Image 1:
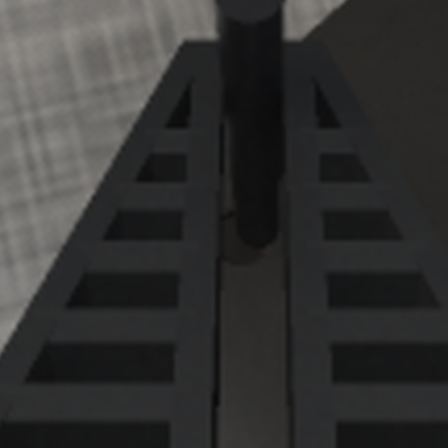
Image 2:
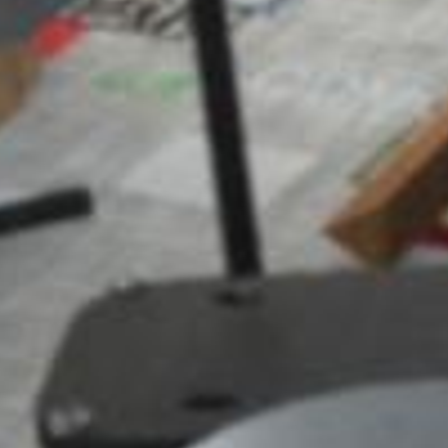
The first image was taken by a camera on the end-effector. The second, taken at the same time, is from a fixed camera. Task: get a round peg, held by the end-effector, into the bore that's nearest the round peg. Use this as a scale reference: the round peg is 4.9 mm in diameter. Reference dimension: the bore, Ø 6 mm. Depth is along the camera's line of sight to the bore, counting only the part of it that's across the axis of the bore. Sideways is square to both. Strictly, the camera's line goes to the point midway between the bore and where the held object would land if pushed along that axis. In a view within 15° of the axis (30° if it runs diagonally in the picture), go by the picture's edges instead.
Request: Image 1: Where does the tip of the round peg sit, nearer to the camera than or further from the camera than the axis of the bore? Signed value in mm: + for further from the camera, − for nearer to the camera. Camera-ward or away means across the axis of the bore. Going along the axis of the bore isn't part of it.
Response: 0.9
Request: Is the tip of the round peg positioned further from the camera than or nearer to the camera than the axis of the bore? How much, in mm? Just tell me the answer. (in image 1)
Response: 0.9 mm further
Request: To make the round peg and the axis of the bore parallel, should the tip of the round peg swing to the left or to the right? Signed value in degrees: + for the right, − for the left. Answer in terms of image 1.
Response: -7
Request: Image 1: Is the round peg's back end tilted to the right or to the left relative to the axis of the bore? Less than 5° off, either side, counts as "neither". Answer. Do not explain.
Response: left
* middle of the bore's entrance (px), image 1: (241, 234)
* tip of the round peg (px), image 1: (257, 226)
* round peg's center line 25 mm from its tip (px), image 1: (255, 160)
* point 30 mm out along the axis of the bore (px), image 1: (278, 158)
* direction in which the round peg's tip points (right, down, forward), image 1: [0.01, 0.46, 0.89]
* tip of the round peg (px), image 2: (245, 275)
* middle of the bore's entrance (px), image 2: (237, 297)
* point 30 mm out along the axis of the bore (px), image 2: (224, 64)
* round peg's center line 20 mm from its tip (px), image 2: (223, 119)
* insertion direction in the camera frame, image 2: [0.04, 0.99, 0.16]
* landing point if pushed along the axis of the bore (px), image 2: (246, 298)
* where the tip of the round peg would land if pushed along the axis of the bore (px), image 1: (254, 232)
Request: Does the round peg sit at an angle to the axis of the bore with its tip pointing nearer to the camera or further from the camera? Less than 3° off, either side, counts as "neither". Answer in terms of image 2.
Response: nearer
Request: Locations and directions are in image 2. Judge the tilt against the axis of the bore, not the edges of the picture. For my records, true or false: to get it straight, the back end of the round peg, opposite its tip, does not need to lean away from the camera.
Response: True
